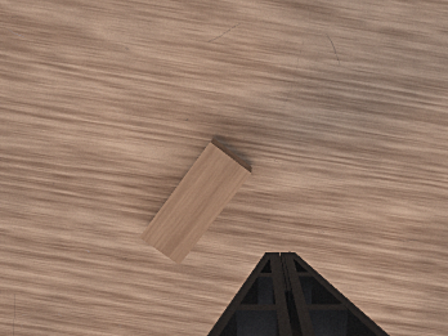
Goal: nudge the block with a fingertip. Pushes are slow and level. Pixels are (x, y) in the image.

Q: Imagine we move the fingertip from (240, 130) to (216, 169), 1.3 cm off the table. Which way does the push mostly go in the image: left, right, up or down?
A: down

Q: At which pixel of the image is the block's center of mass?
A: (196, 201)

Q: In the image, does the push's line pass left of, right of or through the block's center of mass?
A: Through it

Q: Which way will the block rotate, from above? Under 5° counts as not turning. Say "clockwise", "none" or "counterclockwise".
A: none
